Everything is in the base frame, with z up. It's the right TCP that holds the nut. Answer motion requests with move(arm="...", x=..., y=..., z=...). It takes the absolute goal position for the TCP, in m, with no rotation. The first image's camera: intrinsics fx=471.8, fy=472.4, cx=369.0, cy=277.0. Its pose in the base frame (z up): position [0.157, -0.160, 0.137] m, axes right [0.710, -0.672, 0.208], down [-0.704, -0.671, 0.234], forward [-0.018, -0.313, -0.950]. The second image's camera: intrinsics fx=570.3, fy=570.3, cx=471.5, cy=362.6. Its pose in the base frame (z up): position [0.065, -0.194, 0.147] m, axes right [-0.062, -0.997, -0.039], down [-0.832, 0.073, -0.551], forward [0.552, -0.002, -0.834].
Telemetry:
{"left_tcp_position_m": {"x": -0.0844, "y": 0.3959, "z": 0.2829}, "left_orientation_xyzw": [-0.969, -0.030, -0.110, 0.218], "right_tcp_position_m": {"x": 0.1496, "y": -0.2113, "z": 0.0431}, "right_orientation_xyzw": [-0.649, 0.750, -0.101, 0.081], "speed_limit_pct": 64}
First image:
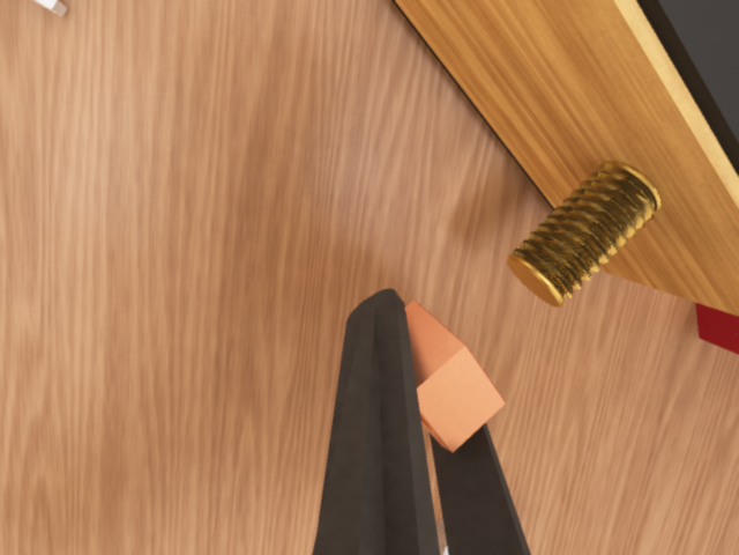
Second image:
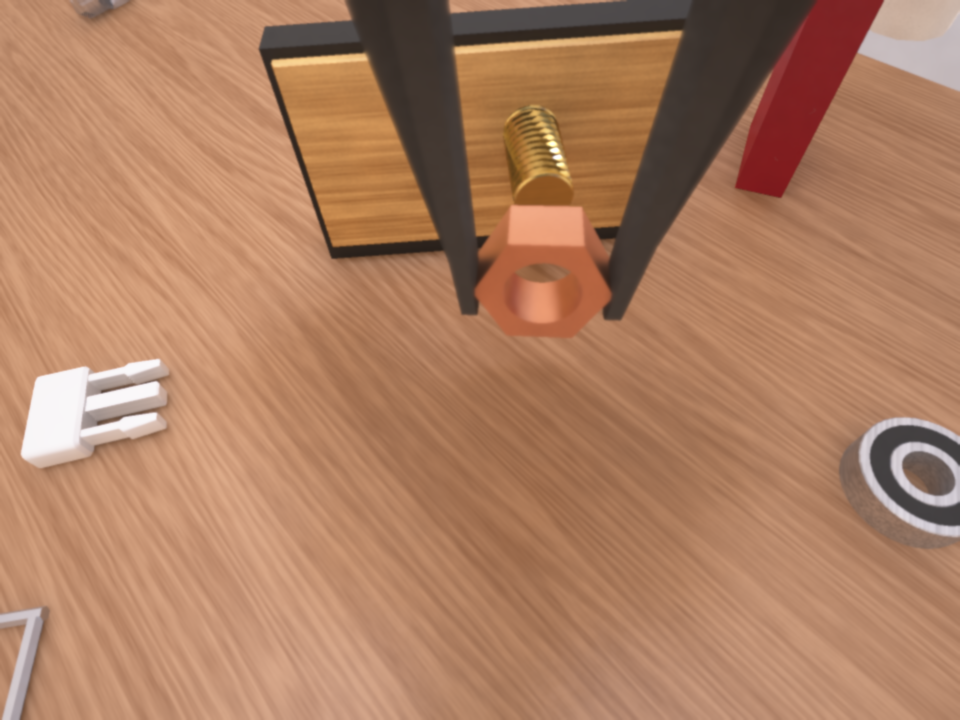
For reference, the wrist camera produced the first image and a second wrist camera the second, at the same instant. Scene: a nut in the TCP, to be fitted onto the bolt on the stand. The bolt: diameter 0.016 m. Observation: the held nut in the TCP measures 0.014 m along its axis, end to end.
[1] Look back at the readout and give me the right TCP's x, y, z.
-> {"x": 0.1496, "y": -0.2113, "z": 0.0431}
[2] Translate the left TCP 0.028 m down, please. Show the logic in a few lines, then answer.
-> Now at {"x": -0.0844, "y": 0.3959, "z": 0.2829}
Move by {"x": 0.0000, "y": 0.0000, "z": -0.0280}
x: -0.0844 + 0.0000 = -0.0844
y: 0.3959 + 0.0000 = 0.3959
z: 0.2829 - 0.0280 = 0.2549
=> move(arm="left", x=-0.0844, y=0.3959, z=0.2549)
